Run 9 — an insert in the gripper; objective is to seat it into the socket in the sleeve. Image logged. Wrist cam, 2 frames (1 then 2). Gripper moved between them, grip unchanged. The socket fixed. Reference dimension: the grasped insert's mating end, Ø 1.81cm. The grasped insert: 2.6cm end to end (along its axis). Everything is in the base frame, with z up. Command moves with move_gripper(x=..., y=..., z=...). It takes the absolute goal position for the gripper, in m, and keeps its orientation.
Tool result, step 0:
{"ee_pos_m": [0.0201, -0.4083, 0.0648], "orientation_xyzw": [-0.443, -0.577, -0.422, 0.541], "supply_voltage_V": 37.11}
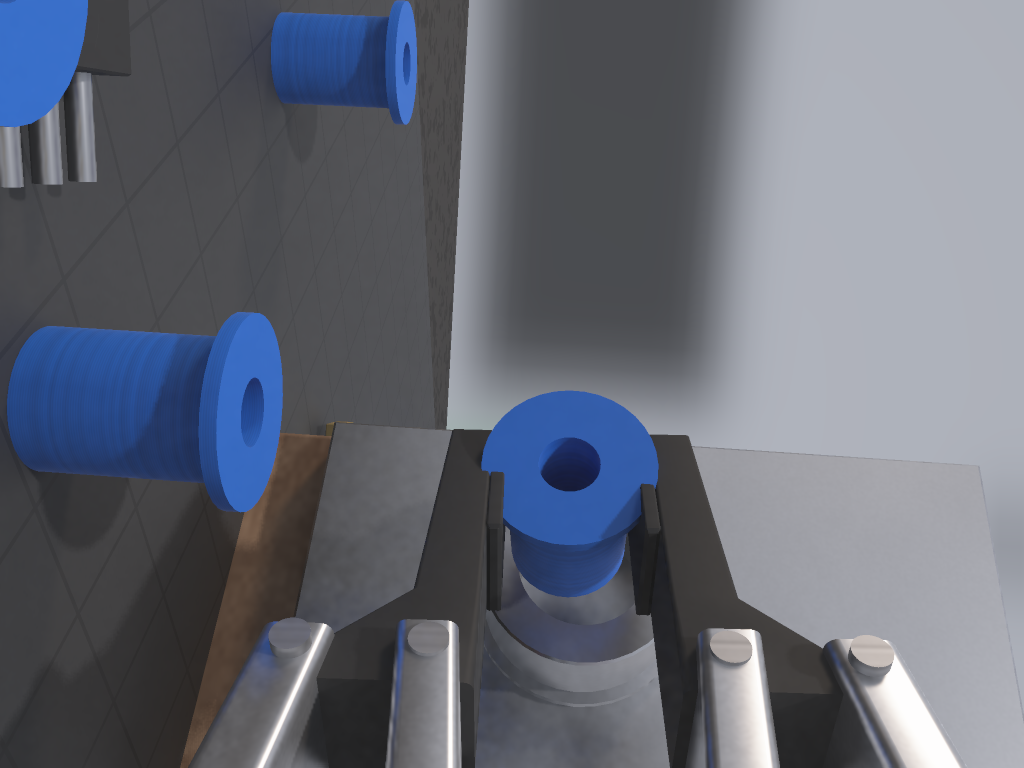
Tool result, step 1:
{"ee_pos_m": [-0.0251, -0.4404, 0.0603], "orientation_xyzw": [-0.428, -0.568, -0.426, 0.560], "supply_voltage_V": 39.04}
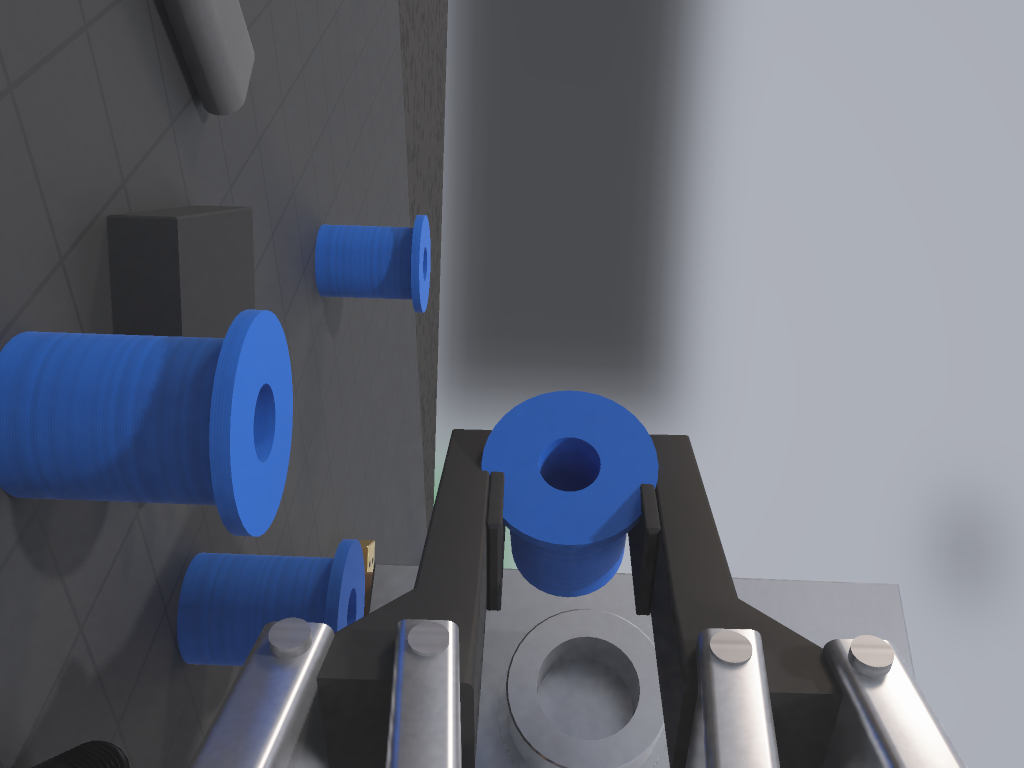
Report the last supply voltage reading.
39.04 V

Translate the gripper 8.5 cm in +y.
move_gripper(x=-0.0251, y=-0.3554, z=0.0603)

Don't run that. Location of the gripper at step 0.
[0.0201, -0.4083, 0.0648]
